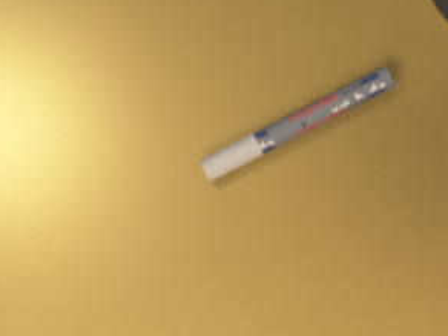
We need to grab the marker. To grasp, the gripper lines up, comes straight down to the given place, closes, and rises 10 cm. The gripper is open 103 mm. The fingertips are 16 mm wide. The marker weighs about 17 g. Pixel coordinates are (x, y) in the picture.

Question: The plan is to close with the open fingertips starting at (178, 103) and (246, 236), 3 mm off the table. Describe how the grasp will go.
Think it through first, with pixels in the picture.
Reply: Way in: clear.
The fingers overlap it by 13 mm from their tips.
Width at the pads: 15 mm
Once gripped, the pads press on it head-on.
Weight: about 17 g
Center of mass: (296, 123), 65 mm horizontally from the middle of where it's gripped
The pads can hold that.
Answer: It's held firmly, and lifts cleanly.
